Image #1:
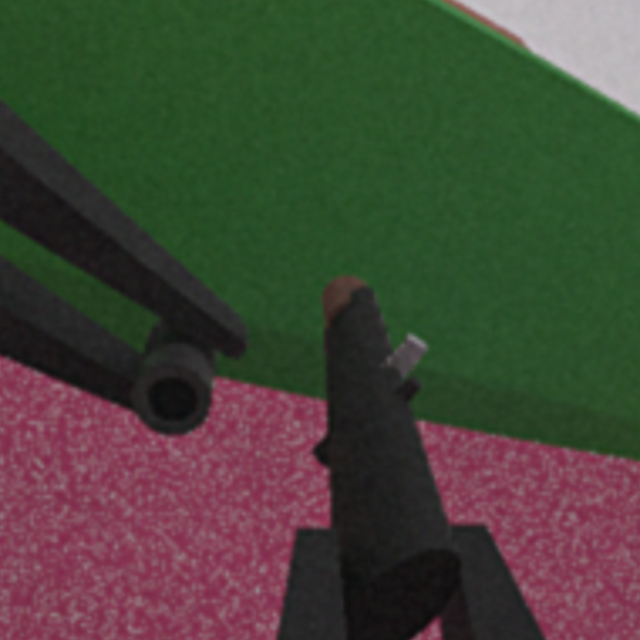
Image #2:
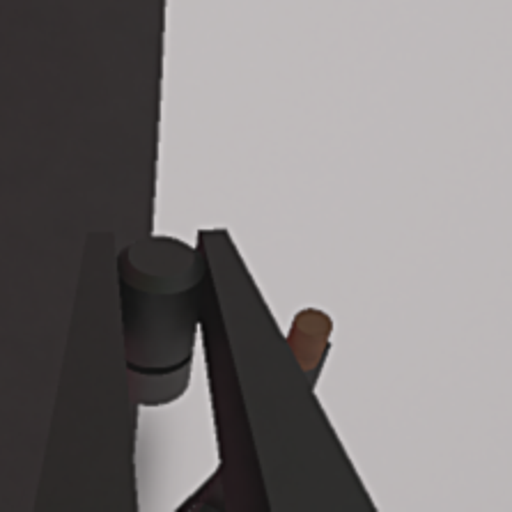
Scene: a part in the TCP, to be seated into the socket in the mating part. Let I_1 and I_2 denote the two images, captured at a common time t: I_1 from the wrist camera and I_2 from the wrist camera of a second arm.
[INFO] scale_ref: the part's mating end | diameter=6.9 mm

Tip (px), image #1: [346, 296]
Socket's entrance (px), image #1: [171, 400]
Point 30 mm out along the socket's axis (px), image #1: [153, 498]
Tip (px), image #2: [313, 321]
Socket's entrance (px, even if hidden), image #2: [150, 376]
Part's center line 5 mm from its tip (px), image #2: [305, 341]
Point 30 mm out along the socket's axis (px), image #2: [138, 485]
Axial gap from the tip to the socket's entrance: 1.3 mm
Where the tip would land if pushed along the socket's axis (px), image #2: [315, 316]
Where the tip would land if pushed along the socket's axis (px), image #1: [345, 294]
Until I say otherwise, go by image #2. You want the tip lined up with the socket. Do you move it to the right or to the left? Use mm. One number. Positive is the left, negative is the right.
23.6
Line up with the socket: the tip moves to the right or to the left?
Left
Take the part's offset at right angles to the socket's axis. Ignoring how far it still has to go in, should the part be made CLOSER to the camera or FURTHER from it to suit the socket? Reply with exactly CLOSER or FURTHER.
CLOSER
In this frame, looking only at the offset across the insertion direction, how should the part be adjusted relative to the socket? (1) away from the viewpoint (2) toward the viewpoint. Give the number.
2
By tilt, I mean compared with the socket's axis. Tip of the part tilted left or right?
Right
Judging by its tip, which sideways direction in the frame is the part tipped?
Right
